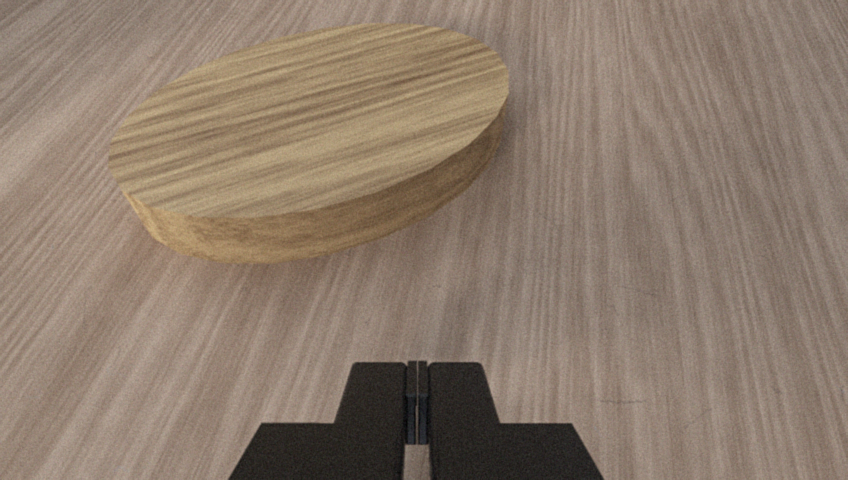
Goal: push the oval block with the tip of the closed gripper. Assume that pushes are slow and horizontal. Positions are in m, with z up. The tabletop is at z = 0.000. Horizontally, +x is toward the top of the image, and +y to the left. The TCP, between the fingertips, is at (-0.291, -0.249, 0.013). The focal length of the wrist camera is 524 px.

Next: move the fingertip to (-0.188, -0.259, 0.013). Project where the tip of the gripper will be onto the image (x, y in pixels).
(446, 108)

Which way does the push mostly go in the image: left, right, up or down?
up

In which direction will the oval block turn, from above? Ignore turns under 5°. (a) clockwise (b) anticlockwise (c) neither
b
